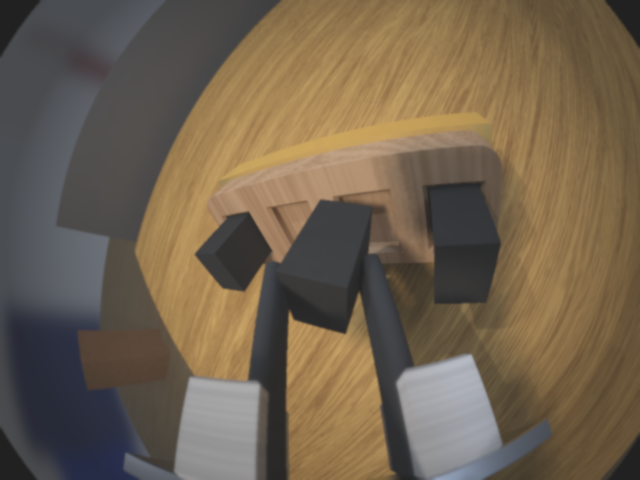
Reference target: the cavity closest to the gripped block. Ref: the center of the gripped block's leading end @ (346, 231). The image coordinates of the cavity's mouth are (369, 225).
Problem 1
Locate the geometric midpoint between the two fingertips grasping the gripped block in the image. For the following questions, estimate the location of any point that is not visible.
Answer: (323, 276)

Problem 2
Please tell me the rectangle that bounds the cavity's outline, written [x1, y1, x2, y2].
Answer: [337, 193, 398, 251]

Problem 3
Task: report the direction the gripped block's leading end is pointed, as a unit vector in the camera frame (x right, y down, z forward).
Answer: [0.32, -0.66, 0.68]

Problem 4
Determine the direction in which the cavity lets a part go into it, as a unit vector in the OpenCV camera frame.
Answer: [0.32, -0.66, 0.68]

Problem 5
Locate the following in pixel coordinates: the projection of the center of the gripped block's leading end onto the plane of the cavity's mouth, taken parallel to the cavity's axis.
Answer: (352, 216)

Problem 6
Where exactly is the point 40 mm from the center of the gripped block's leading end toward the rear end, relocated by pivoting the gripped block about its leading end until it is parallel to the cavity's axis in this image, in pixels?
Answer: (316, 302)

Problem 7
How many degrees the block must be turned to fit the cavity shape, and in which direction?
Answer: 16.7° counterclockwise

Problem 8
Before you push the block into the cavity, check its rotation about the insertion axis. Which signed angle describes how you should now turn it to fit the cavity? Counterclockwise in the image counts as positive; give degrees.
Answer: +16.7°

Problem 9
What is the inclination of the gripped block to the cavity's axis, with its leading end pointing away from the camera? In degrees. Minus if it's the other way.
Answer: 0.0

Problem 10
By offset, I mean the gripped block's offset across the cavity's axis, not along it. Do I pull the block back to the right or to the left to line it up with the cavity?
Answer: right

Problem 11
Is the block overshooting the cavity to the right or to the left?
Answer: left

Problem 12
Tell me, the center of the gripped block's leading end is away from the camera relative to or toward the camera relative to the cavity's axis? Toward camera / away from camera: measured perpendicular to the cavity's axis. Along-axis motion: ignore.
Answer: toward

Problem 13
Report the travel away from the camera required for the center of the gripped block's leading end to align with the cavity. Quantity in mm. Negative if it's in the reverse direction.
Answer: 2

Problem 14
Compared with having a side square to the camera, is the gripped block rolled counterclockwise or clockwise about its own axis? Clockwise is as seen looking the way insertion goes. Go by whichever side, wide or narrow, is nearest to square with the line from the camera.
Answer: counterclockwise
